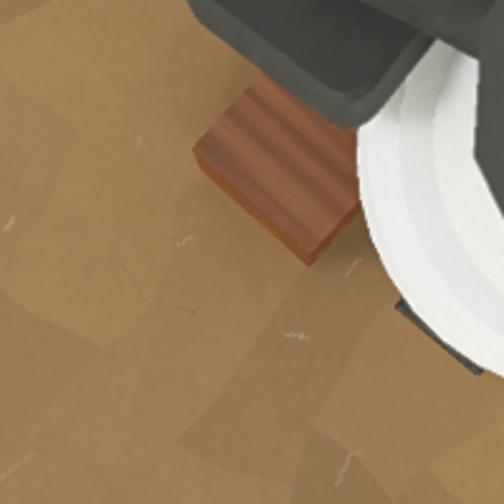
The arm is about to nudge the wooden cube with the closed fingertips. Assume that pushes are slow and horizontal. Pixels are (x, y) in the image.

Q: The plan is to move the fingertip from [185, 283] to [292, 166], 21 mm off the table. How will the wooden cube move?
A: It slides along with almost no turn.
